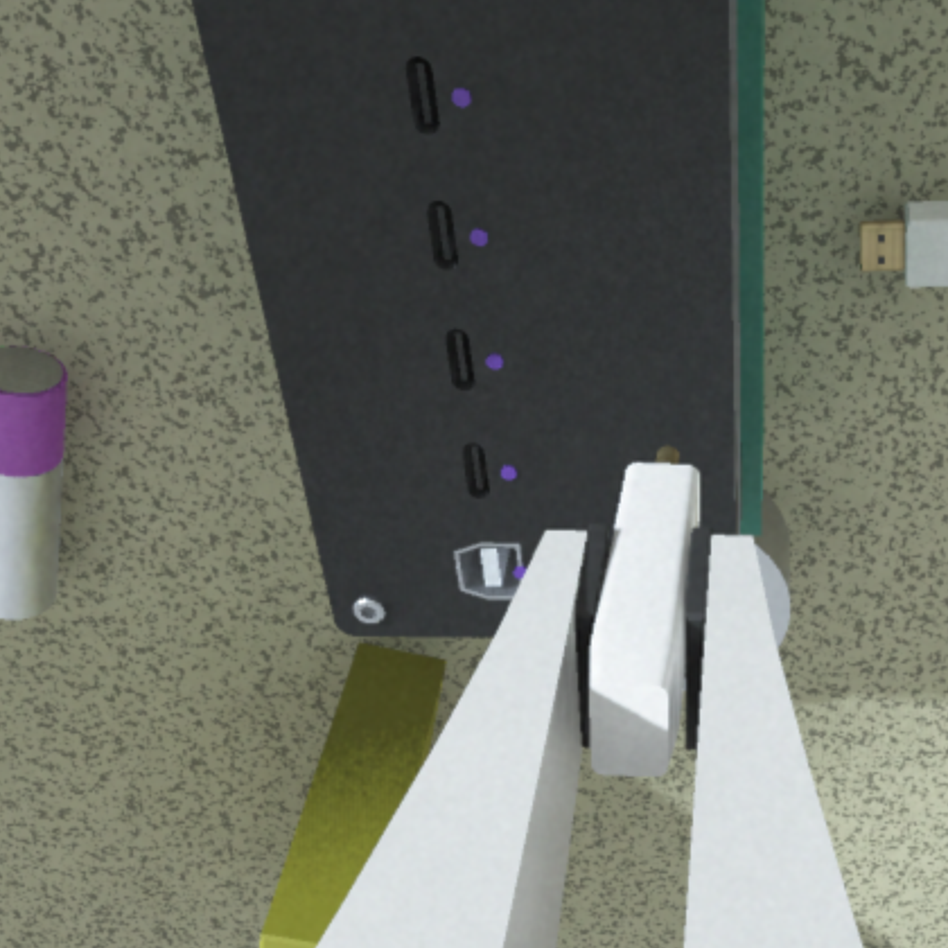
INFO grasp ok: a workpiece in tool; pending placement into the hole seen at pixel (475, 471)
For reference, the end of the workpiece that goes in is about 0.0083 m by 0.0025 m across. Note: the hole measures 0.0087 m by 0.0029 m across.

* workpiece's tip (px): [668, 477]
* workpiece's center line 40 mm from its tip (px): [635, 691]
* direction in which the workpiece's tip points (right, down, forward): [0.02, -0.53, 0.85]
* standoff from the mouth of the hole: 1.97 cm
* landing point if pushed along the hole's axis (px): [678, 385]
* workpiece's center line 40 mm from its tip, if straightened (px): [641, 729]
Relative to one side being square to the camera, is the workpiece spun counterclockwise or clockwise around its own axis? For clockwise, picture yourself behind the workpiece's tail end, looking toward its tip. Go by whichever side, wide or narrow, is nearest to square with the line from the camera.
counterclockwise
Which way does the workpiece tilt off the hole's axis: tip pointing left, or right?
right
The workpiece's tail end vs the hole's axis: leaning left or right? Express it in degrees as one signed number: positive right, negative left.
-2
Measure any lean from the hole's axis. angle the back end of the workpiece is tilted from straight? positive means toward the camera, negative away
+6°
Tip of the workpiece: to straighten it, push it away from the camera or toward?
Toward
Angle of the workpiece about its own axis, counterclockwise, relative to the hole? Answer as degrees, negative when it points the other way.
-2
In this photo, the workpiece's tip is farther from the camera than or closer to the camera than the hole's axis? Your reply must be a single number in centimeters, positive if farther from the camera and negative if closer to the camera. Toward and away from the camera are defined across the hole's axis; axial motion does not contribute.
-1.89
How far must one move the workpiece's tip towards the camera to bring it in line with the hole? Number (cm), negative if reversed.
-1.89
